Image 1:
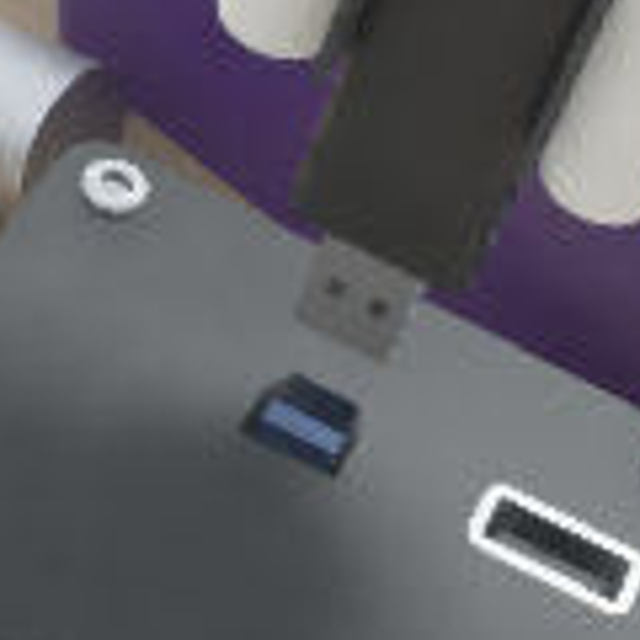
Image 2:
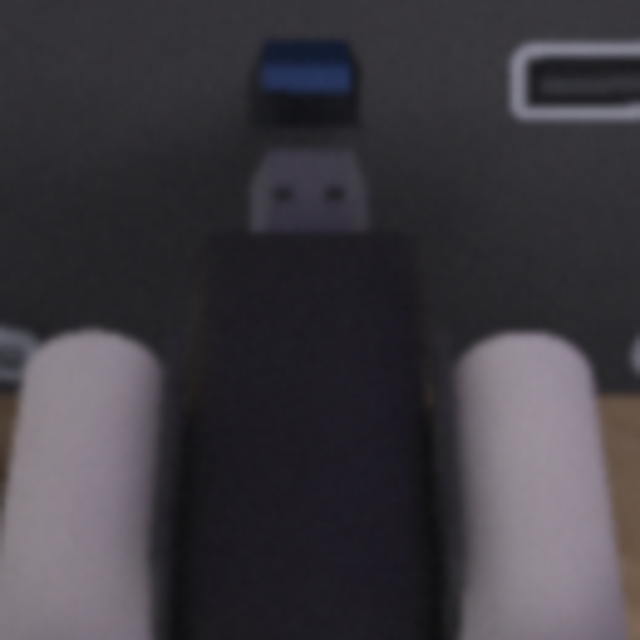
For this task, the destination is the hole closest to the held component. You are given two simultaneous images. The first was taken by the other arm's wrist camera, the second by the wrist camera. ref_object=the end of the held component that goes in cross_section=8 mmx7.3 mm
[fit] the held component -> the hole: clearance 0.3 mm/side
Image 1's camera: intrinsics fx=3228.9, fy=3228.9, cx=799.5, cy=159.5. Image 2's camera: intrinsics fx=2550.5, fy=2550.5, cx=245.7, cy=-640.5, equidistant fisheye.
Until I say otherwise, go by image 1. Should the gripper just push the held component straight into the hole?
Yes. It's lined up and straight, so guide it straight in.
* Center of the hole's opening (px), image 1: (306, 421)
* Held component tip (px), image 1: (356, 313)
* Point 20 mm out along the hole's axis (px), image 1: (372, 265)
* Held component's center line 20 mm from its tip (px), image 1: (426, 145)
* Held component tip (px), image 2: (309, 189)
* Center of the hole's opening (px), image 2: (306, 83)
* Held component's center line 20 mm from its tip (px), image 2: (308, 365)
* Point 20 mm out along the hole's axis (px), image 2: (305, 238)
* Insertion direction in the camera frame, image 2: [0.02, -0.28, 0.96]
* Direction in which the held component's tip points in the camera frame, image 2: [0.02, -0.28, 0.96]
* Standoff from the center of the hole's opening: 14.2 mm
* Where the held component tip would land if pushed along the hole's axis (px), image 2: (309, 82)
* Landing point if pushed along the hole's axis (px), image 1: (310, 421)
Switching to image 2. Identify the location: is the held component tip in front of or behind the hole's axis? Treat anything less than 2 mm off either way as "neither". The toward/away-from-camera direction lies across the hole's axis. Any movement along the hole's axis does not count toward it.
neither
